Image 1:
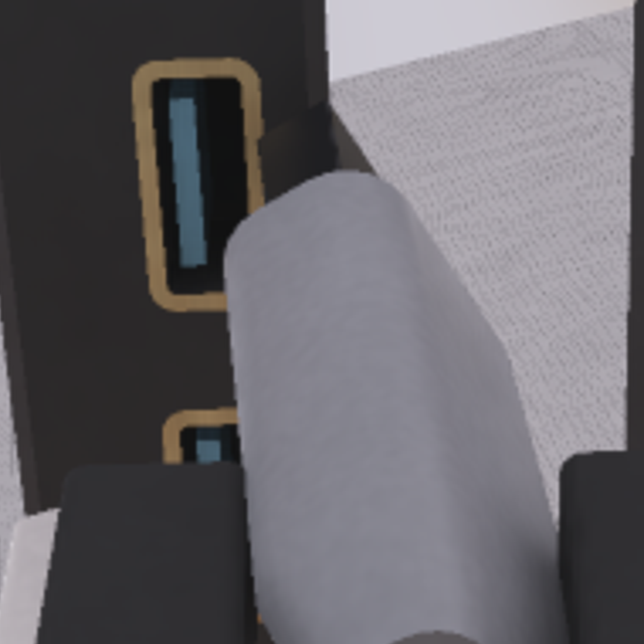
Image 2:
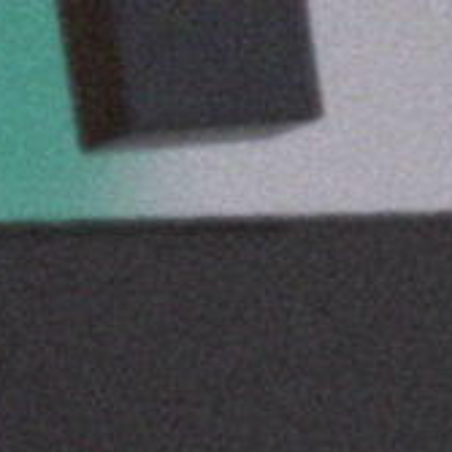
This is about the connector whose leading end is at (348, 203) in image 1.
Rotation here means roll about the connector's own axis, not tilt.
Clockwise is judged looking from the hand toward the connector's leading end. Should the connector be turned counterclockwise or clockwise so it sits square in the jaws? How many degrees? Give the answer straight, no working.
29° clockwise
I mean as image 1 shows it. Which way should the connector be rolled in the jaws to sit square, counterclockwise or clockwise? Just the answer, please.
Clockwise
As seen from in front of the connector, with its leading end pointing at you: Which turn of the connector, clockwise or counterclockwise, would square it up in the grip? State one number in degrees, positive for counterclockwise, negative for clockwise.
29
